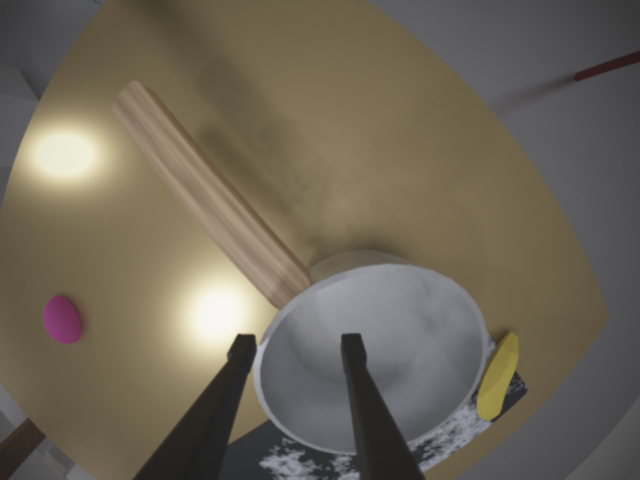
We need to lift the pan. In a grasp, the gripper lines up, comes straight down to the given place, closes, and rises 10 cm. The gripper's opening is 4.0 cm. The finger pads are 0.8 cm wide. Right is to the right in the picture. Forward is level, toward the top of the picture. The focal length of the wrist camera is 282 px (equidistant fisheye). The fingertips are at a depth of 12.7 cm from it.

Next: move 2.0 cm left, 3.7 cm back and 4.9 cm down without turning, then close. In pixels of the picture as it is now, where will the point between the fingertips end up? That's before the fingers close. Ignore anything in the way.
[275, 352]

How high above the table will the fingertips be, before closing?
2.4 cm

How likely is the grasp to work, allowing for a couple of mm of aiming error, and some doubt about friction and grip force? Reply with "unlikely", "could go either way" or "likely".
likely

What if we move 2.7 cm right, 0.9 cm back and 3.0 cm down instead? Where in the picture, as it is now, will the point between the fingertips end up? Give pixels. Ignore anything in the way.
[348, 329]

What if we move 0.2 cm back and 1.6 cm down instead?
[300, 331]
